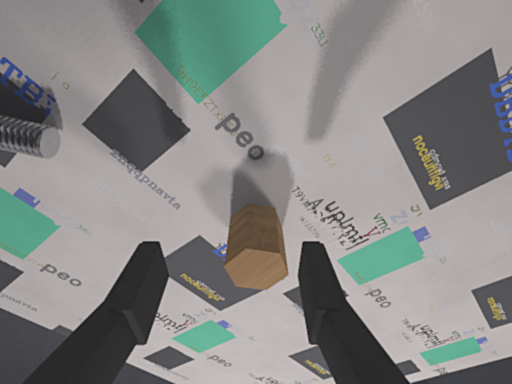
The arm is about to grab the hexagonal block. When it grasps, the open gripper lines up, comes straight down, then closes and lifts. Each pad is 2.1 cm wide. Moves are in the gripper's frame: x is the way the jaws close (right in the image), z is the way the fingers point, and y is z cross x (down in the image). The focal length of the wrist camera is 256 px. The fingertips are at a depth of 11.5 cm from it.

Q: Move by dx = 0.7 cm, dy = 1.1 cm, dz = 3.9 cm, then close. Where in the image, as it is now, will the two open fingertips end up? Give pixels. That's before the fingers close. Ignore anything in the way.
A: (200, 221) and (300, 221)

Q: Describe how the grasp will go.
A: It's held firmly, and lifts cleanly.

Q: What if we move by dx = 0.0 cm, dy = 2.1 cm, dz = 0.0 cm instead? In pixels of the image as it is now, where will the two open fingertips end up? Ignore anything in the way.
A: (173, 288) and (295, 287)

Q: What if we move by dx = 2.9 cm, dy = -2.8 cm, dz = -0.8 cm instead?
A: (223, 223) and (389, 223)
